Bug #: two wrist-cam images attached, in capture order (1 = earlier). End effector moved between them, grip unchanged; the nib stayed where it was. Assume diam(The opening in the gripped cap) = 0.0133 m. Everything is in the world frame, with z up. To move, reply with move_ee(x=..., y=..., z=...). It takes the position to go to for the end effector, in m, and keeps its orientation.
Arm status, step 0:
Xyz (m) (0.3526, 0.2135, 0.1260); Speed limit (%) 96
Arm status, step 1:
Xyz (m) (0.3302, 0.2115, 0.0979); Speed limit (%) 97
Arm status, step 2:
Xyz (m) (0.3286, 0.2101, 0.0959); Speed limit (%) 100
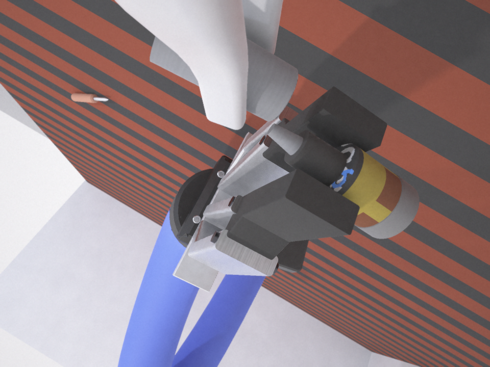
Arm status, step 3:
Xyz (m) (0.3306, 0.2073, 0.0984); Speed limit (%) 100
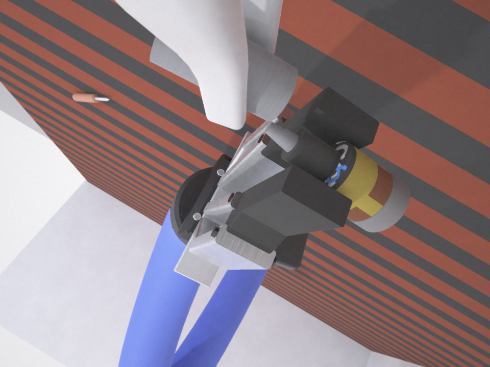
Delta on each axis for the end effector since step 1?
(0.0004, -0.0042, 0.0005)
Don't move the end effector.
move_ee(x=0.3306, y=0.2073, z=0.0984)
